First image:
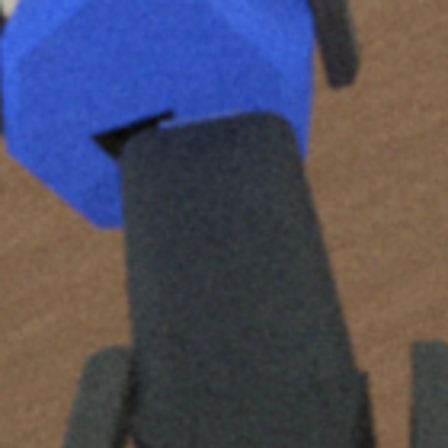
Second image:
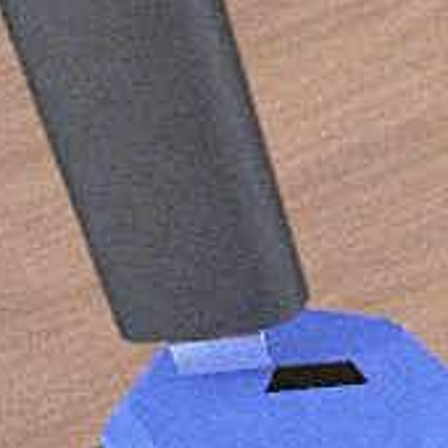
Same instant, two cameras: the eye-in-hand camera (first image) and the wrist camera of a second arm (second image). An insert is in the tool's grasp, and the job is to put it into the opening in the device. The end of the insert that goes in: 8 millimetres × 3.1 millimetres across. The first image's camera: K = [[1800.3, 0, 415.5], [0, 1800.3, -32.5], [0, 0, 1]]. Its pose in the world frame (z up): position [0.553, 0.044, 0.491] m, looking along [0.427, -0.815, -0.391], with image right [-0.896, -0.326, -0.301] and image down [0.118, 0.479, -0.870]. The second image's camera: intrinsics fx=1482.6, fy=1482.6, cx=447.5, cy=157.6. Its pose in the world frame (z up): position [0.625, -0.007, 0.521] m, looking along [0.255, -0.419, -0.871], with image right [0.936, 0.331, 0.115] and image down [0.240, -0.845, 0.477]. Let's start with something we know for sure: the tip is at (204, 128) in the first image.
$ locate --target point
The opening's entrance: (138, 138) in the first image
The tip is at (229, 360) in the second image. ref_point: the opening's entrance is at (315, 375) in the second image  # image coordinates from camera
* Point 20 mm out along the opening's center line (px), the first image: (104, 260)
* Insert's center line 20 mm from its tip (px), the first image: (222, 237)
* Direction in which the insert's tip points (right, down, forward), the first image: [-0.18, -0.37, 0.91]
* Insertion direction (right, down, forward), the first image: [0.00, -0.43, 0.90]
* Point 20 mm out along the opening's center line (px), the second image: (305, 166)
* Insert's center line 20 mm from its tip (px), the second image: (161, 154)
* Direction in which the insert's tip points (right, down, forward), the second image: [0.19, 0.86, 0.47]
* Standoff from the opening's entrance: 2.3 mm
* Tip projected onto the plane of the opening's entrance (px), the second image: (231, 383)
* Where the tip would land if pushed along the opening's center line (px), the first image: (207, 116)
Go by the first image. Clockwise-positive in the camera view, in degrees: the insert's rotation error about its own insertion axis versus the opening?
14°
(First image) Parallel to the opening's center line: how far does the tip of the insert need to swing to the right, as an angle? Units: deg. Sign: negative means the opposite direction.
9
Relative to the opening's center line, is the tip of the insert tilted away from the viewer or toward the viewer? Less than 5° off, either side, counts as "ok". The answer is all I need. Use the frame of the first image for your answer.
Away
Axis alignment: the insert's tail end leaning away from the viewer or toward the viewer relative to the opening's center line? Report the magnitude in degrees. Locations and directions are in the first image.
6° toward
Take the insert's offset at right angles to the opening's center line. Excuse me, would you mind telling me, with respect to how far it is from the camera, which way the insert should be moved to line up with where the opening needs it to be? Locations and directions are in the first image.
Farther from the camera
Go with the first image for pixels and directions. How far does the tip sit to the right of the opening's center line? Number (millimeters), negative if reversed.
5.8
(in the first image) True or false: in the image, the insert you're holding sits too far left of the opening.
False
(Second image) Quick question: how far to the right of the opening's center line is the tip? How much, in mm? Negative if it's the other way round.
-7.1
